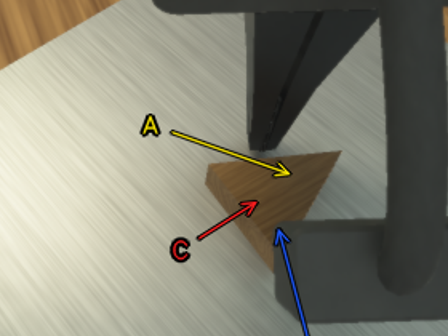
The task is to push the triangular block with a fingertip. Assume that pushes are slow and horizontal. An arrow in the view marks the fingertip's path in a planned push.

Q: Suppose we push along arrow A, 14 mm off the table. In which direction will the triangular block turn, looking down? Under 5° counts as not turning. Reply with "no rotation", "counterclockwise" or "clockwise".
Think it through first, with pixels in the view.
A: The push goes from (172, 132) to (288, 173).
In the view, it goes mostly right.
The center of mass is at (273, 198). Projected to the push's height, it's at (275, 192).
The push's line passes above the center of mass.
Pushing right, above the center of mass, turns it clockwise.
Answer: clockwise
